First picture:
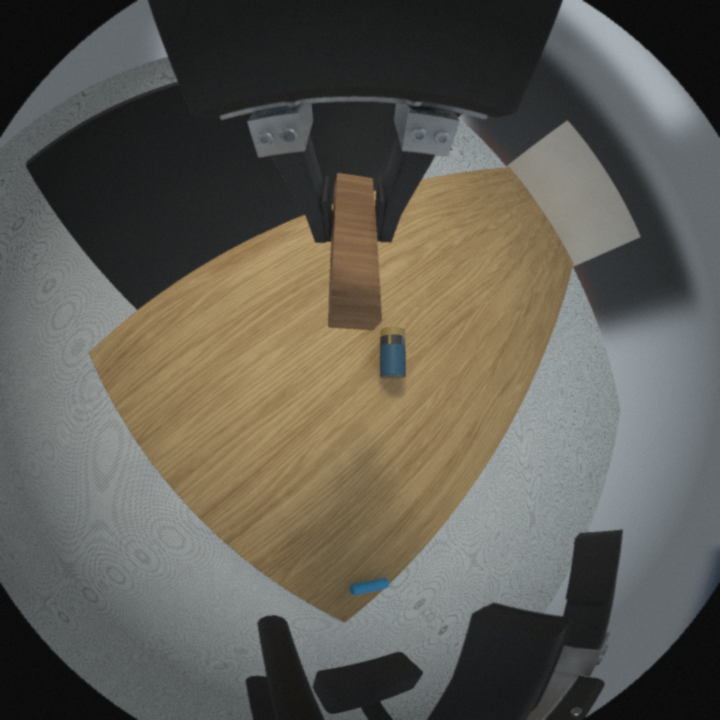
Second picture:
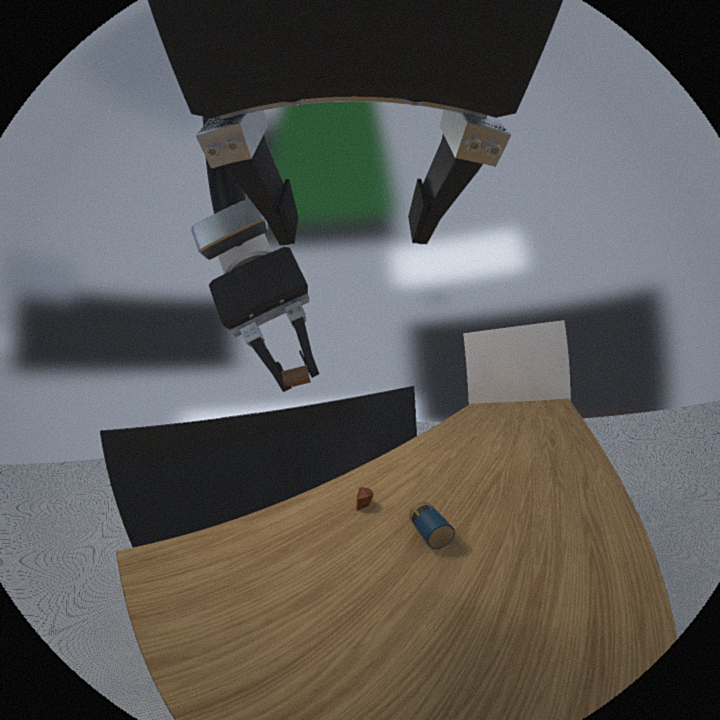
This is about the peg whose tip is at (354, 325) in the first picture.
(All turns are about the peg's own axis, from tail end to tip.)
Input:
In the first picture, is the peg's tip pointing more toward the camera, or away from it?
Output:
toward

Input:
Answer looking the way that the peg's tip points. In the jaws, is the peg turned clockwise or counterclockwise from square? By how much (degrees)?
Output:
counterclockwise, 12 deg

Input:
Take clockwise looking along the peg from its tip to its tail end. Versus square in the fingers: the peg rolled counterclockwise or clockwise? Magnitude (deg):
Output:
clockwise, 12 deg

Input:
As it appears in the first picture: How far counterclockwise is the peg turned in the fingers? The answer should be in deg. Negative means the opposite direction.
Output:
-12

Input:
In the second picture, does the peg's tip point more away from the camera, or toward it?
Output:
toward
